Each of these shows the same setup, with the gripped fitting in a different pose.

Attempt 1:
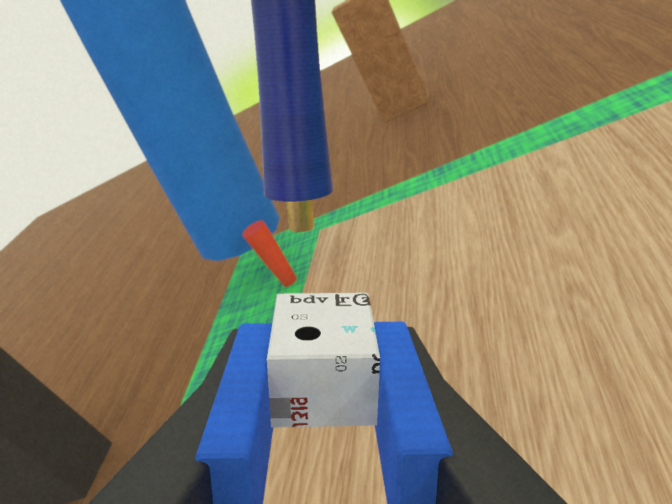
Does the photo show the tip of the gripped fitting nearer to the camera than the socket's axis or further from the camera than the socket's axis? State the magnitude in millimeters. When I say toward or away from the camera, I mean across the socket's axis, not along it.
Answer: 3.2 mm nearer
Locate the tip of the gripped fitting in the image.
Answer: (301, 228)

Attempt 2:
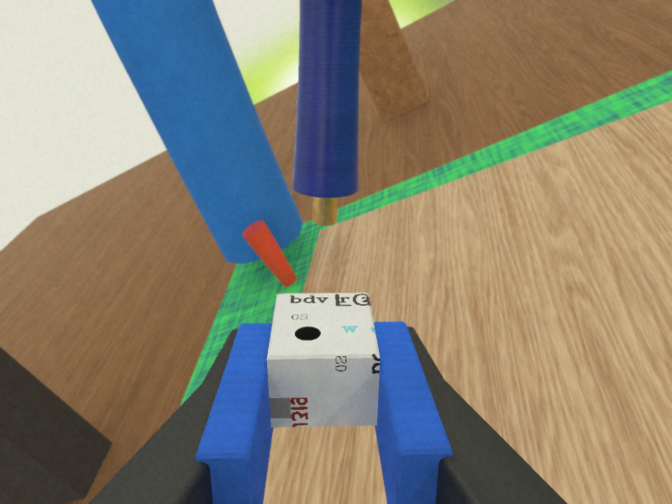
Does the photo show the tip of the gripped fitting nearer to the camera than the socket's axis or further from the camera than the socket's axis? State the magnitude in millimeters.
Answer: 0.7 mm further
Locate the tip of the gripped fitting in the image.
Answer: (324, 221)

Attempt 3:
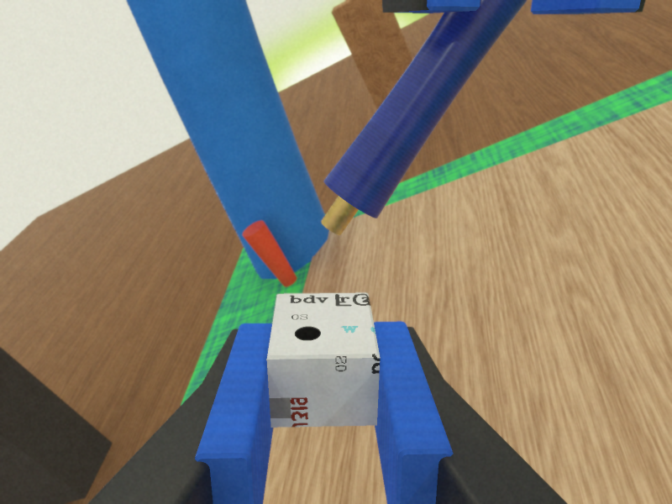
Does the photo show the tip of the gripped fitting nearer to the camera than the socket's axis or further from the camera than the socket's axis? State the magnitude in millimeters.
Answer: 0.8 mm further
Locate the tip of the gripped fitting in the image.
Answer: (330, 228)

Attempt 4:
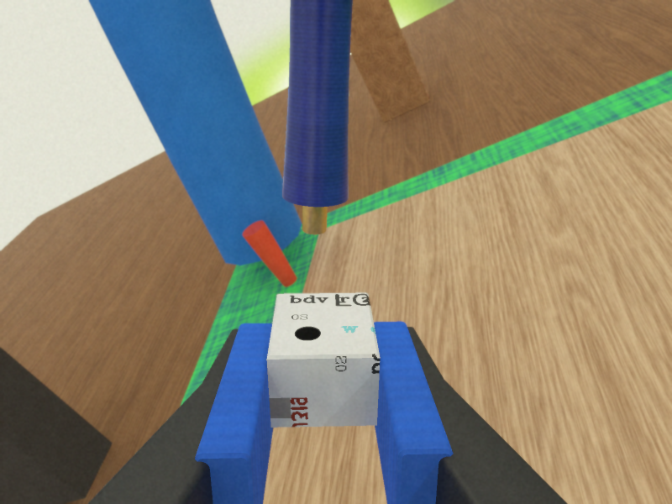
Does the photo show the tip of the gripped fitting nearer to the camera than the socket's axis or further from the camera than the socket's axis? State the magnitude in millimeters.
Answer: 0.4 mm further
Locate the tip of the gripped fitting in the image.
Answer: (314, 230)

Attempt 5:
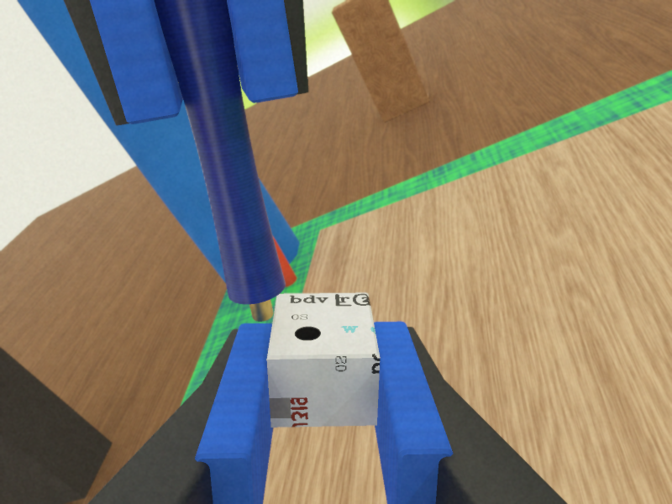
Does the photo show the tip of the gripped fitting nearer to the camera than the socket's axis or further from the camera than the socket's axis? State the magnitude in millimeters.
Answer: 6.9 mm further
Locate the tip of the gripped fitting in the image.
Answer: (263, 315)

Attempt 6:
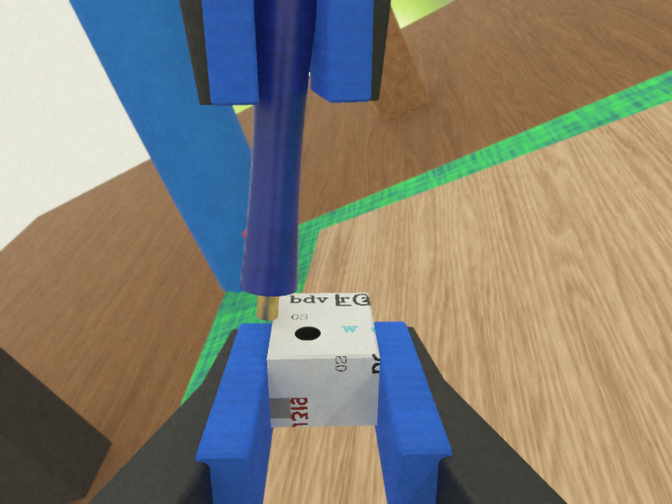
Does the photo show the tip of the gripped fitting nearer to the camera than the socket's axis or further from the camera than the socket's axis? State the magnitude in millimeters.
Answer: 6.3 mm further
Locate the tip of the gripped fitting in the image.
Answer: (267, 316)

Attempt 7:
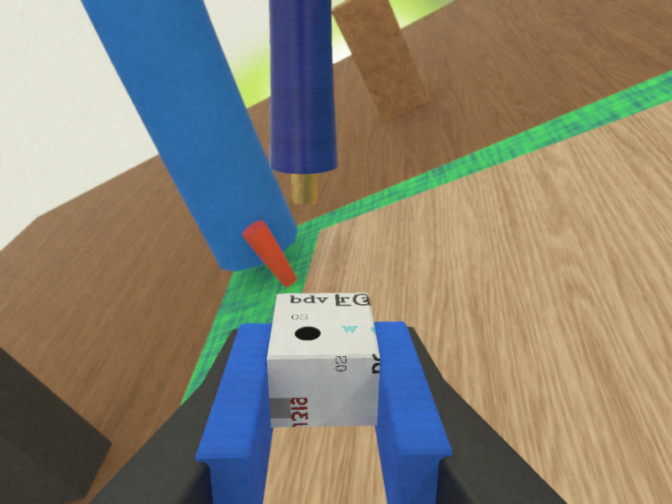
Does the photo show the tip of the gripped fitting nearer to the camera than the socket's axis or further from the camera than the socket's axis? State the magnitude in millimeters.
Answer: 0.0 mm
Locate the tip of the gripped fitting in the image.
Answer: (304, 201)

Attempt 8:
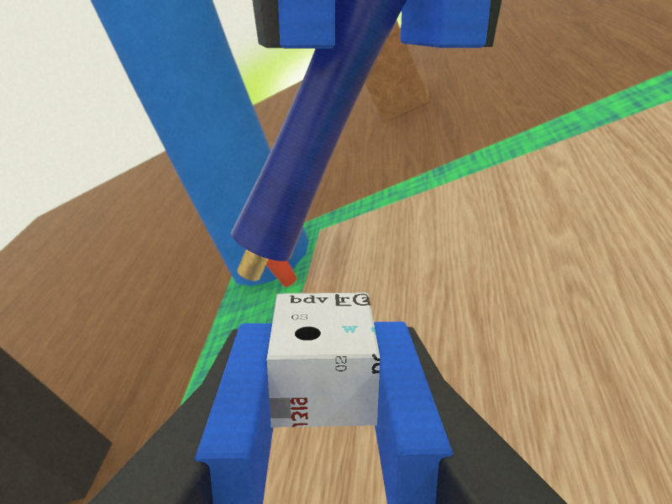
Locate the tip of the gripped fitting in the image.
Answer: (248, 274)
